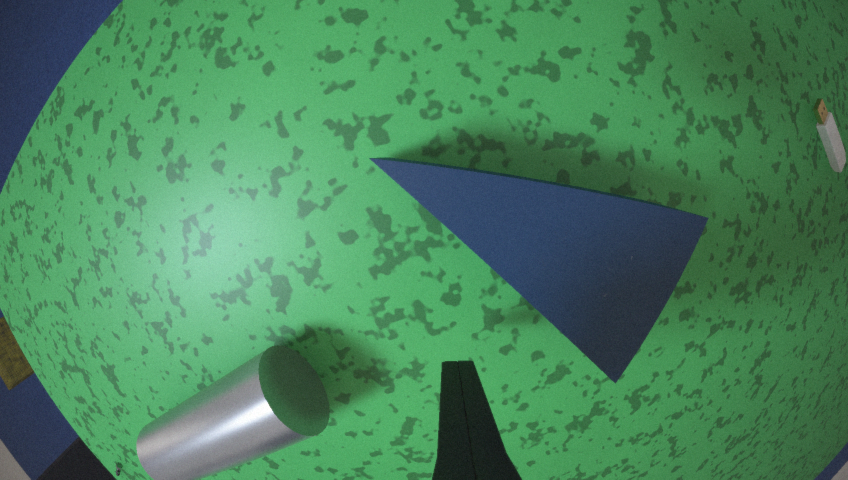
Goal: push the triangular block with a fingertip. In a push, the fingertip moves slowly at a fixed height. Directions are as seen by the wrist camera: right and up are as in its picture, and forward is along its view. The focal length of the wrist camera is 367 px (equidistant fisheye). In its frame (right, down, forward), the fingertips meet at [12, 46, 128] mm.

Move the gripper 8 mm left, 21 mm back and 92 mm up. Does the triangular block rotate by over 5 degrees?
Yes

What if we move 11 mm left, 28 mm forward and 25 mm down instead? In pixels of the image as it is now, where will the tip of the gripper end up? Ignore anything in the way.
[426, 396]

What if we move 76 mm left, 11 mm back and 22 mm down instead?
[255, 418]

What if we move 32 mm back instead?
[467, 402]
